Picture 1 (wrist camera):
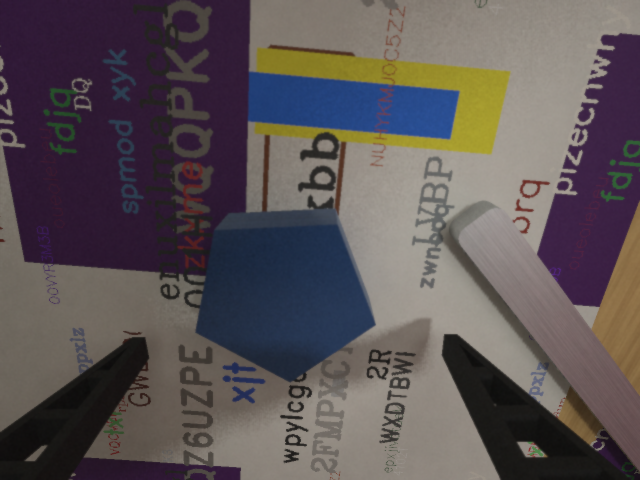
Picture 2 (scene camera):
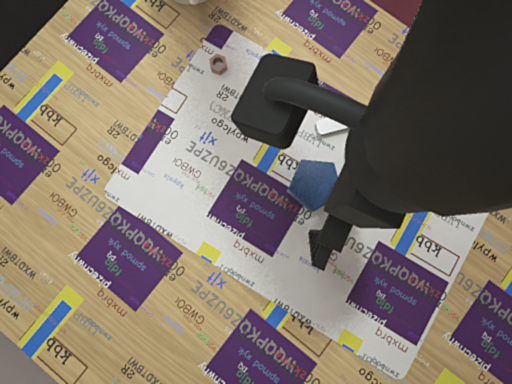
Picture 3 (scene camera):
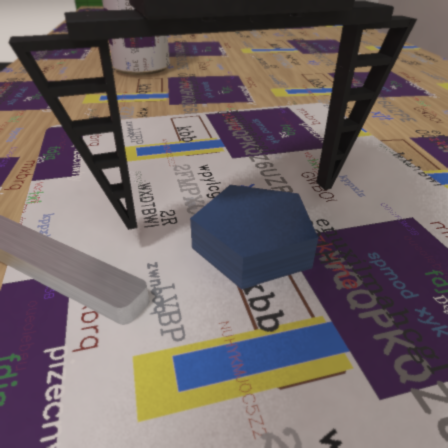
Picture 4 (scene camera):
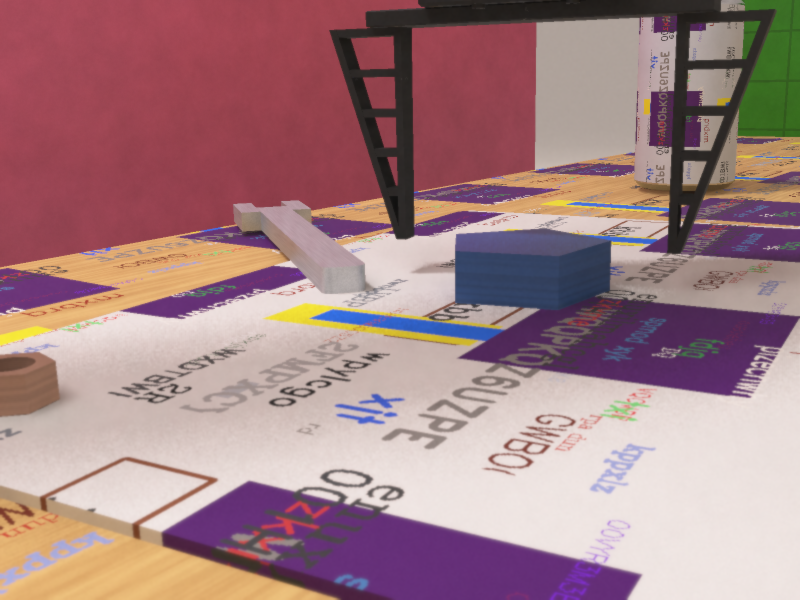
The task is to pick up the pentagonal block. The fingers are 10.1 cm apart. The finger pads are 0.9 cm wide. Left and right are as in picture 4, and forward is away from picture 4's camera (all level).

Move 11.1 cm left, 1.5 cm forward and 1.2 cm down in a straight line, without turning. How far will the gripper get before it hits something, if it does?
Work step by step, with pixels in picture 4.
Path of the gripper's tip: [532, 244] to [249, 273]
Height above the table: 1.4 cm to 0.2 cm
After 2.1 cm, a finger hits the pentagonal block at [609, 258].
Answer: About 2.1 cm
